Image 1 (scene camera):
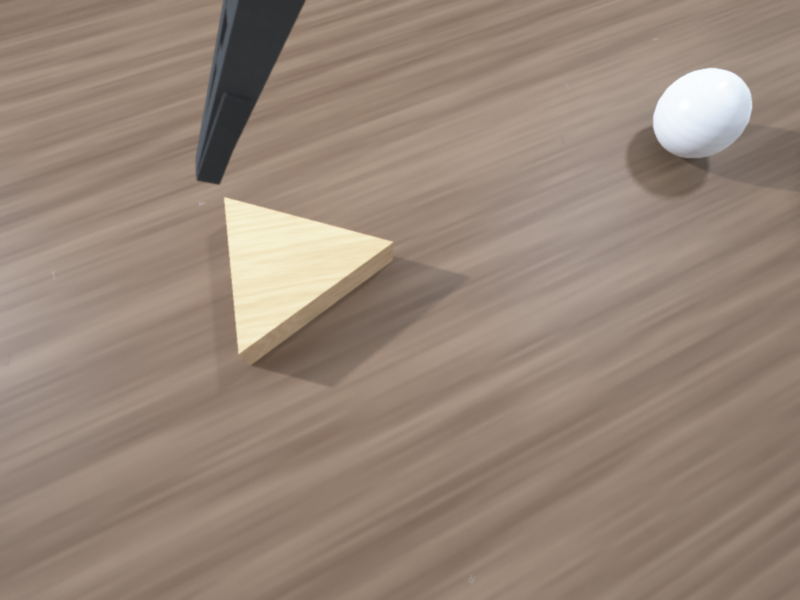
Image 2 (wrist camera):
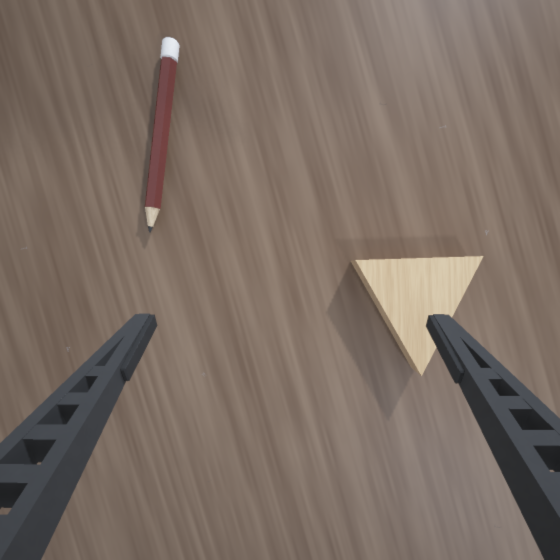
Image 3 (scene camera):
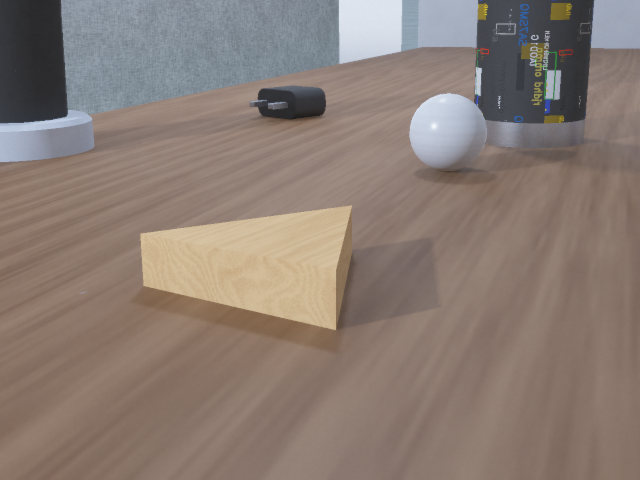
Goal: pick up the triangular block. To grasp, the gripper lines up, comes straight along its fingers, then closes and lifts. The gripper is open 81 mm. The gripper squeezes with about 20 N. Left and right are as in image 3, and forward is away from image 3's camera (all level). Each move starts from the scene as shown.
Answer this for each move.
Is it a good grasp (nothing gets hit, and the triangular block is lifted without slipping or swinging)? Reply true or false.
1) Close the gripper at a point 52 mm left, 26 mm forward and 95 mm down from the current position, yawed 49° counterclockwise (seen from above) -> false
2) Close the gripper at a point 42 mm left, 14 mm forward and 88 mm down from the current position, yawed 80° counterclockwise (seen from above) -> false
